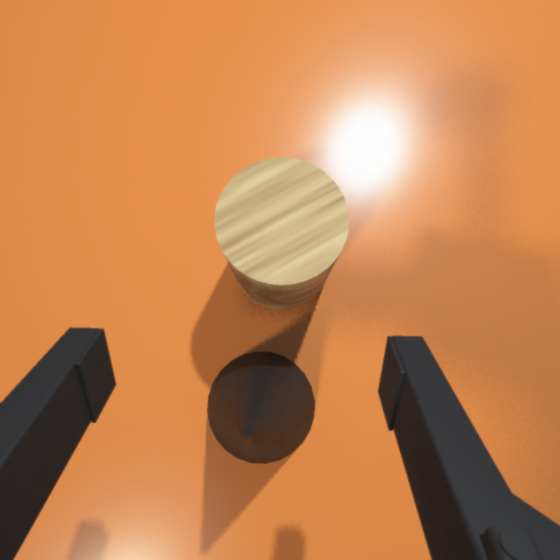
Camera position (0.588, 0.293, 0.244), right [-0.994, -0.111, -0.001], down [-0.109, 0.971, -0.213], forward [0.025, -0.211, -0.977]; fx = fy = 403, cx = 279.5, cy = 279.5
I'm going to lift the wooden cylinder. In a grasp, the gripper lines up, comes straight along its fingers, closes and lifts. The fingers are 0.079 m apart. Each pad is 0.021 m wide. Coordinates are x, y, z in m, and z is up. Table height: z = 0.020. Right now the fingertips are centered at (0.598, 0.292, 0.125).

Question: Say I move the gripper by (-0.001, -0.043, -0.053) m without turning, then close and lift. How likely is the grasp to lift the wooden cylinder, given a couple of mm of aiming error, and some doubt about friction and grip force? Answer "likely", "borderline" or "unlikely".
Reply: likely
